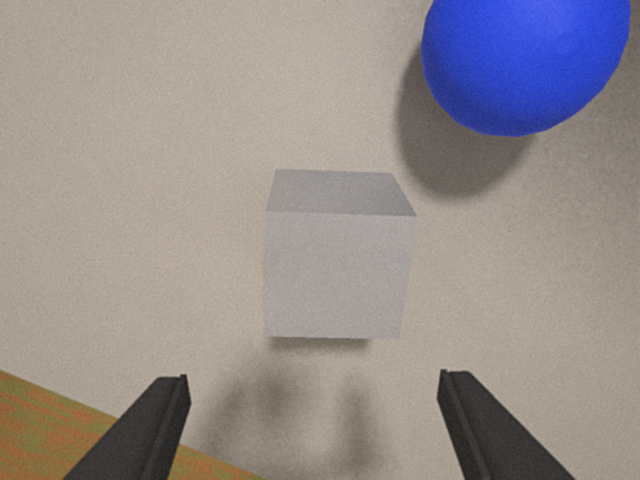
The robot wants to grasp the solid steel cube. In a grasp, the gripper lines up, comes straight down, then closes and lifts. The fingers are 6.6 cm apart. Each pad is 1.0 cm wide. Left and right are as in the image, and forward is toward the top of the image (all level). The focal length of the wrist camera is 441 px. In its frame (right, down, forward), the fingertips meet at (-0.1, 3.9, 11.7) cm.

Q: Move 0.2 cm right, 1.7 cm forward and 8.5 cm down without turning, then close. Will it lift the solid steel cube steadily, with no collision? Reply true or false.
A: false

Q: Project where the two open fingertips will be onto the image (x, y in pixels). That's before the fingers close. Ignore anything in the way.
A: (239, 211) and (394, 209)

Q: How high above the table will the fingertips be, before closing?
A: 4.4 cm

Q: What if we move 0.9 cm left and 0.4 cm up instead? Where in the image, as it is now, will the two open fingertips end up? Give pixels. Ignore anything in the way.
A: (148, 400) and (405, 395)

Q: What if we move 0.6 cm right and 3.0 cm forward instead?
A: (201, 290) and (479, 286)

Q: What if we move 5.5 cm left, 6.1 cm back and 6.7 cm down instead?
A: (121, 385) and (266, 382)

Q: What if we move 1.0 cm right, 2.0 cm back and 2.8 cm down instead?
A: (247, 372) and (439, 368)

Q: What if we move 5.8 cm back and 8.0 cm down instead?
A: (245, 358) and (380, 356)
